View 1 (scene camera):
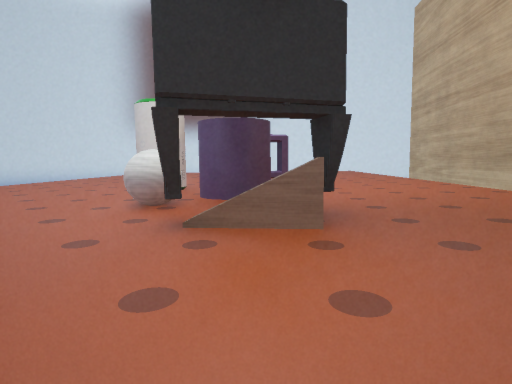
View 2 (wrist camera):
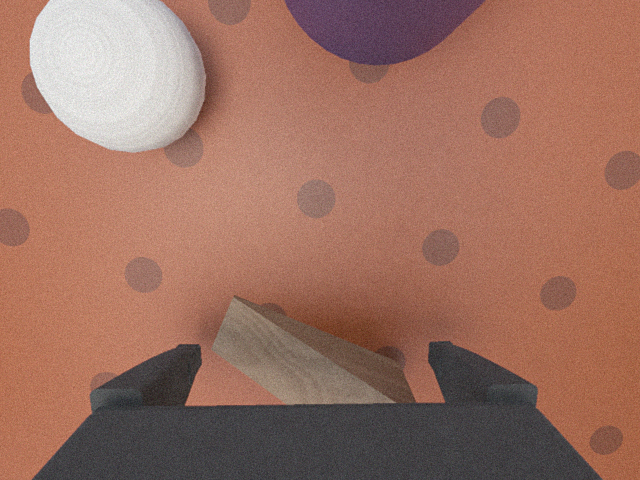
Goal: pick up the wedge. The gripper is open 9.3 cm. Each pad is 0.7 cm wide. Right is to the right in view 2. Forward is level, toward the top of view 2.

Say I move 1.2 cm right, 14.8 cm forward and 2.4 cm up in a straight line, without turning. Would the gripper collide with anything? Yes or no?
Yes
